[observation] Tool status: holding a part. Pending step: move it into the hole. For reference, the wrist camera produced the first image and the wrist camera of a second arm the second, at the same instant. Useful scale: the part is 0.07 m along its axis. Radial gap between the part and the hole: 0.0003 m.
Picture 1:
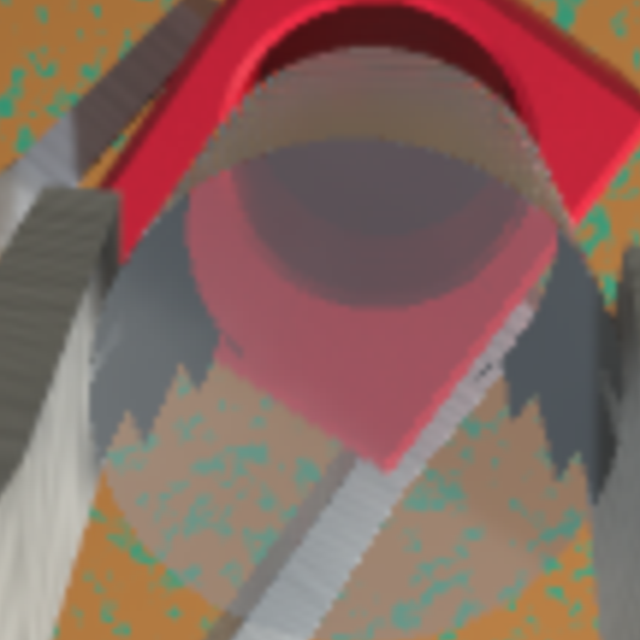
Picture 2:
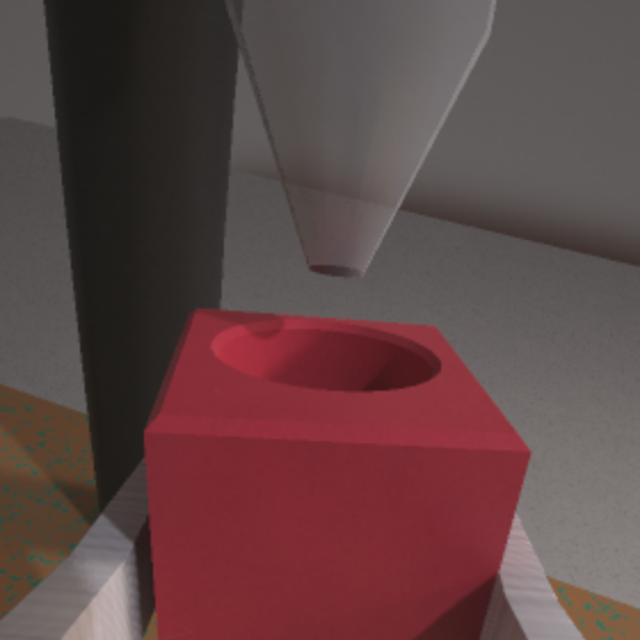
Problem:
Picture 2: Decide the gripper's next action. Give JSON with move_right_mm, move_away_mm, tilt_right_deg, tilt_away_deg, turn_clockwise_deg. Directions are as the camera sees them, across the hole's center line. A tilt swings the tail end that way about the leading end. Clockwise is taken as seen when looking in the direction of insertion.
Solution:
{"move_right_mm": -0.2, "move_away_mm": 0.0, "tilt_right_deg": 0, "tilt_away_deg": 0, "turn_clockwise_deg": 0}
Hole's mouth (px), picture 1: [377, 154]
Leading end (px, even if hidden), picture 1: [377, 173]
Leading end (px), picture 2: [336, 270]
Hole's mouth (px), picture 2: [327, 351]
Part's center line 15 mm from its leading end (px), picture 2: [348, 136]
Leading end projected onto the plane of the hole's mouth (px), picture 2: [329, 351]
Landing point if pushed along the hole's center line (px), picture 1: [379, 155]
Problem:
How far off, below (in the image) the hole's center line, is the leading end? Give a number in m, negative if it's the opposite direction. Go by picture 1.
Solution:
0.0001
